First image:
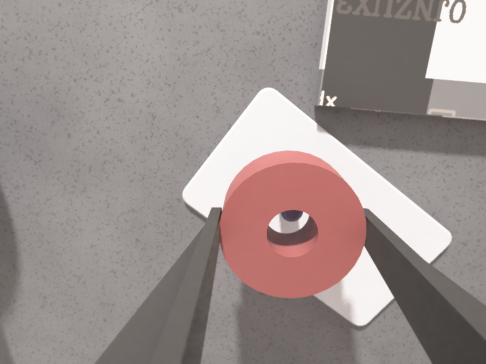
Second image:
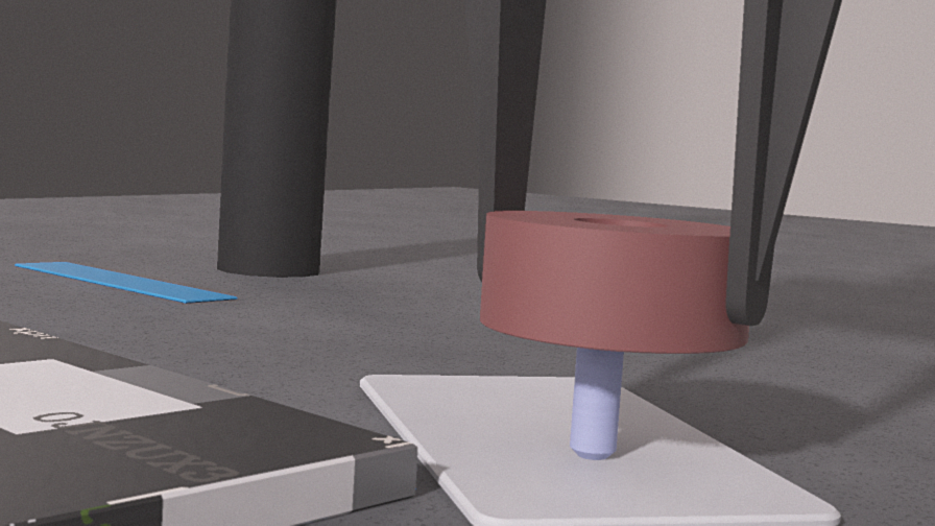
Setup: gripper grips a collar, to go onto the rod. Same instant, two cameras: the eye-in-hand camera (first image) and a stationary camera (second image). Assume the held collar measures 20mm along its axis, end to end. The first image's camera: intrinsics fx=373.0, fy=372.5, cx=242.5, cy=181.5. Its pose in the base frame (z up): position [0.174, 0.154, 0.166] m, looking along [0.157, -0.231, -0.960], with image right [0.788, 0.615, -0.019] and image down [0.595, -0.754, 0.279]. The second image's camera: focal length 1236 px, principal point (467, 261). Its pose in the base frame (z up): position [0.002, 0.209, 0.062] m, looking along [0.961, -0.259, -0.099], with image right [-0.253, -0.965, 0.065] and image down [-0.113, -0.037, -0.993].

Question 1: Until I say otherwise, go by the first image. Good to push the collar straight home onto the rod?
Yes. It's lined up and straight, so push it straight on.
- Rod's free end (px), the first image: (292, 212)
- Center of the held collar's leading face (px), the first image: (286, 212)
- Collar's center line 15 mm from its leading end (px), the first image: (290, 227)
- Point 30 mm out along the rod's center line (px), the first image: (302, 246)
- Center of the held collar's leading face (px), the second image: (612, 329)
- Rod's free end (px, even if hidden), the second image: (602, 328)
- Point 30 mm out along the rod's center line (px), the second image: (614, 170)
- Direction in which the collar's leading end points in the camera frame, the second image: [-0.06, 0.99, 0.10]
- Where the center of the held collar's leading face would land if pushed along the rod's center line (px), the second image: (612, 330)
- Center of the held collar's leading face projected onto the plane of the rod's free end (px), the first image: (286, 212)
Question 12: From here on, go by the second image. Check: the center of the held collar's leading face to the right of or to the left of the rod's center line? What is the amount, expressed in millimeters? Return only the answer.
1.9 mm right
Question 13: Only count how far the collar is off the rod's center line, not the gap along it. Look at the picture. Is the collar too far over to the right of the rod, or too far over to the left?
right
